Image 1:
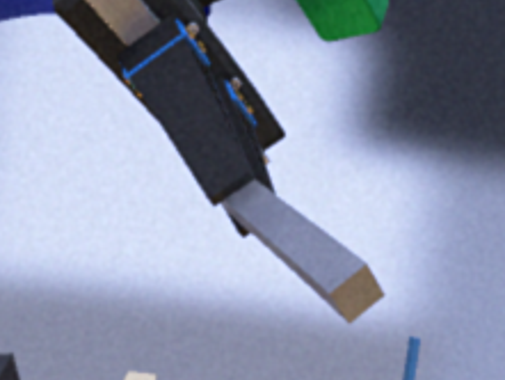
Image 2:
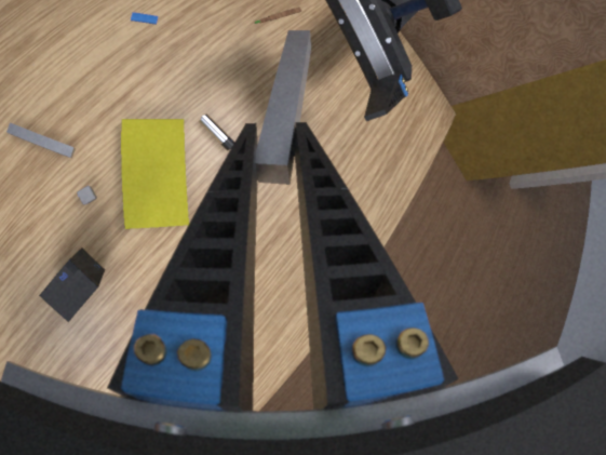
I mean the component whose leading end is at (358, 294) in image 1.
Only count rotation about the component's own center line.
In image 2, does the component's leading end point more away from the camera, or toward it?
Away
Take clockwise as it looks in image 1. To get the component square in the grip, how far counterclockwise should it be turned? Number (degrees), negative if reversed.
5.8
